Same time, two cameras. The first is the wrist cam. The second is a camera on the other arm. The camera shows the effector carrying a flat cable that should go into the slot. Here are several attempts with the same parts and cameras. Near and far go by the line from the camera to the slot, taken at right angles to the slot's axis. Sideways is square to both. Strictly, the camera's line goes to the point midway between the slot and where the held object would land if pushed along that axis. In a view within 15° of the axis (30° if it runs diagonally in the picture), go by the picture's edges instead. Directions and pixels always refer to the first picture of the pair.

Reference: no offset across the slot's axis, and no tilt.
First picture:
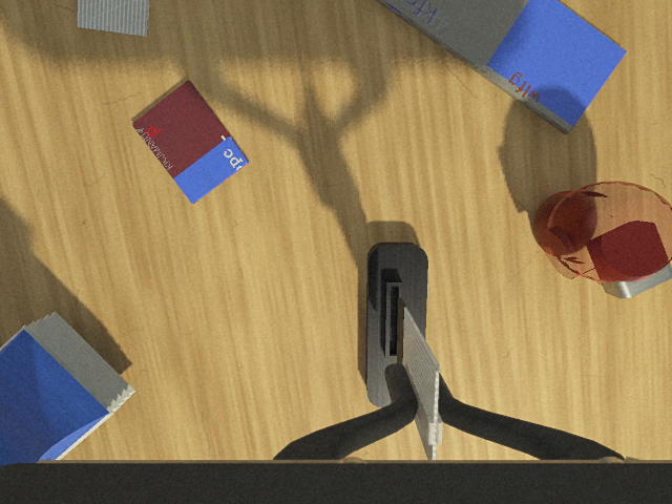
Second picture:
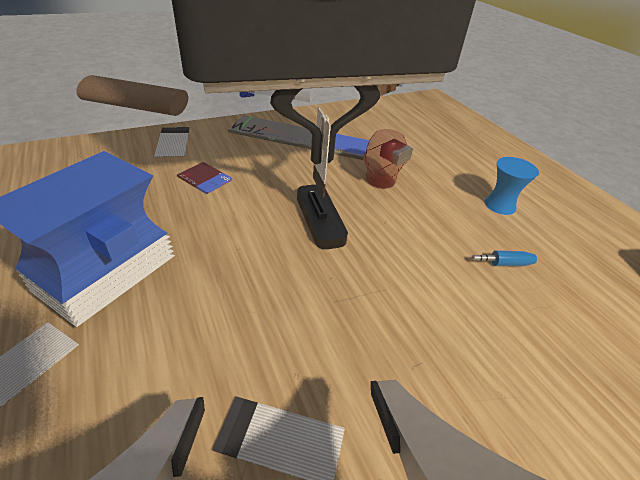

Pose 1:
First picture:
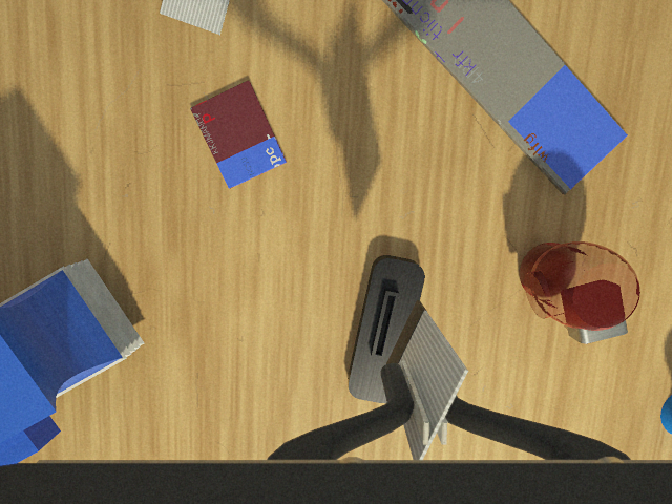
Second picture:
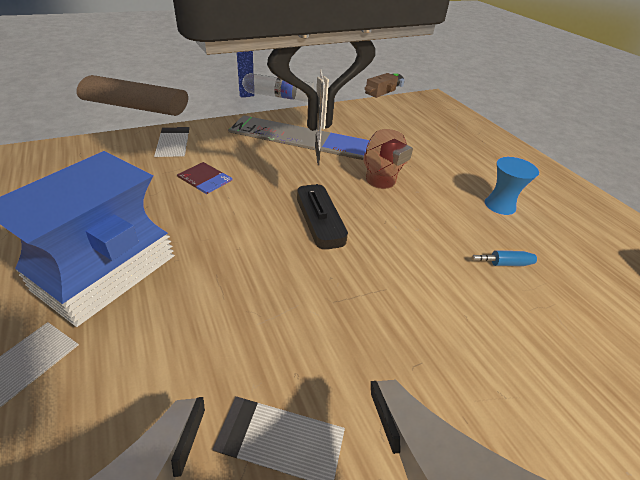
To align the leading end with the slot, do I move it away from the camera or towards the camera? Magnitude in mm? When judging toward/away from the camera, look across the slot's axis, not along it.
Away, 6.7 mm
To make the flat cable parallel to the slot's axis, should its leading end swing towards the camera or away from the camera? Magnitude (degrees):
0°
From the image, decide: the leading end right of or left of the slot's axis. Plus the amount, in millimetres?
Right, 4.6 mm
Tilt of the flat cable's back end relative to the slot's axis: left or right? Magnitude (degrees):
0°
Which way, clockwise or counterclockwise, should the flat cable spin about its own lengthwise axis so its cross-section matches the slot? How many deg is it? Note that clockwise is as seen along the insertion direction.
Counterclockwise, 12°
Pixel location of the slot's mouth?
(385, 325)
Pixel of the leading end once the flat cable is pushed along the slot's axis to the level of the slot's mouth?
(390, 305)
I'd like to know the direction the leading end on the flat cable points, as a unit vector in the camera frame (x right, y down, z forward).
[0.00, -0.16, 0.99]

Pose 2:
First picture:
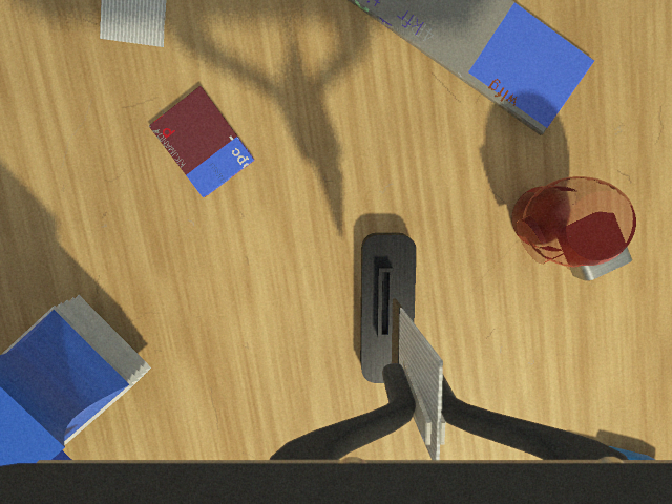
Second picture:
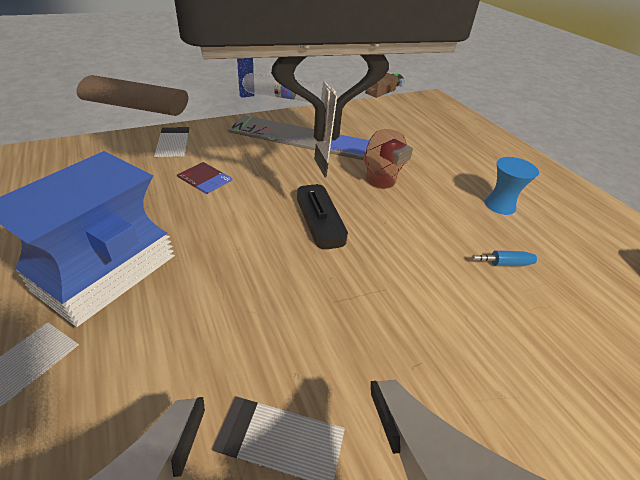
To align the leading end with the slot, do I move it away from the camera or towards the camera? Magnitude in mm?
Towards, 1.6 mm
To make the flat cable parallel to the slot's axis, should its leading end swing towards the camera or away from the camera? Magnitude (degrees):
0°
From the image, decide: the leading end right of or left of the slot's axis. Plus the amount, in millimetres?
Left, 1.3 mm
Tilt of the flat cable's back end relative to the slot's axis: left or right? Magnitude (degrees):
Right, 3°
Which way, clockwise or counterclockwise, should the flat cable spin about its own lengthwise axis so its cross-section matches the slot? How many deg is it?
0°
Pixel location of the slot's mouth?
(385, 303)
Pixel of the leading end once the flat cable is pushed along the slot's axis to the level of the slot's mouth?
(383, 309)
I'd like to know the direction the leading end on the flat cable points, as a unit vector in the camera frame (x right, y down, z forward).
[-0.05, -0.14, 0.99]

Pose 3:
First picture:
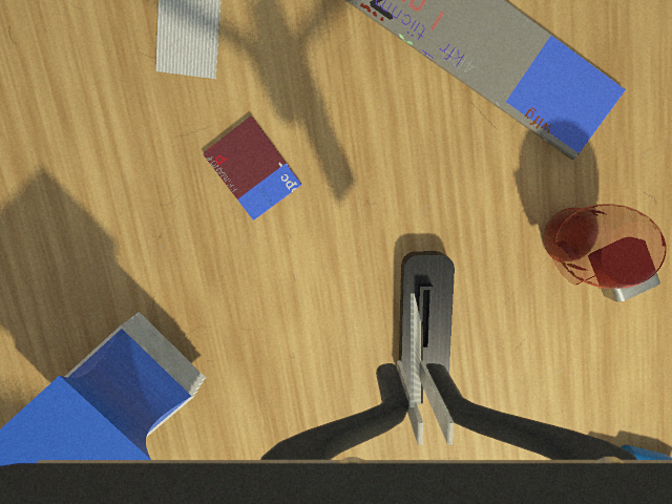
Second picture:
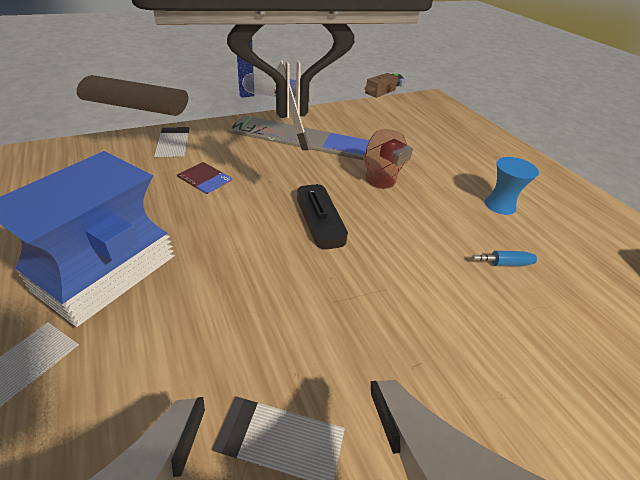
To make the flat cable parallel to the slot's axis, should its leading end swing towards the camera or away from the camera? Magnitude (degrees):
Towards, 33°
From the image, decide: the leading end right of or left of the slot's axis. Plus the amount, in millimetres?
Left, 8.3 mm
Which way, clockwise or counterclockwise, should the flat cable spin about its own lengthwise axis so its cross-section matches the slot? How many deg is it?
0°
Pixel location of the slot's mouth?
(425, 319)
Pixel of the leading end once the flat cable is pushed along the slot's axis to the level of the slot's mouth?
(402, 319)
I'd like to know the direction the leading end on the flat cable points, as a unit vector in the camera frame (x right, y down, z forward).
[0.23, 0.31, 0.92]
